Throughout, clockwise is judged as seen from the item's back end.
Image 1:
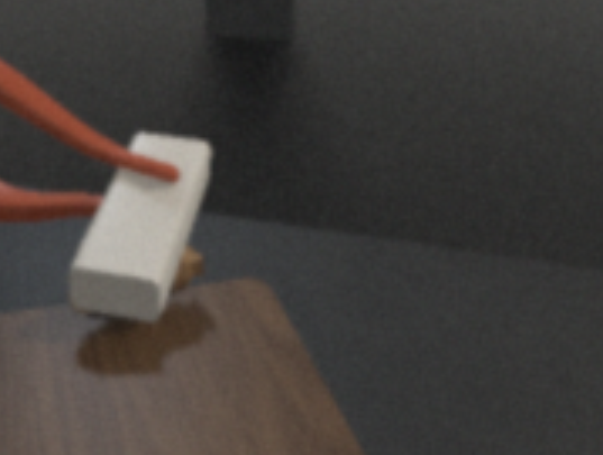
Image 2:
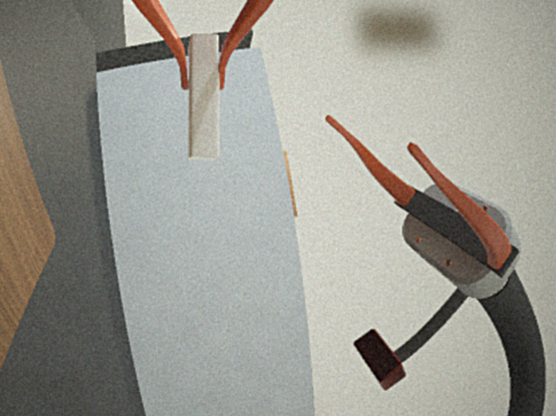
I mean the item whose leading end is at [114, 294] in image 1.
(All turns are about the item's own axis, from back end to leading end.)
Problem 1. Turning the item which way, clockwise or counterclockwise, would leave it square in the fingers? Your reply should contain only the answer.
Clockwise
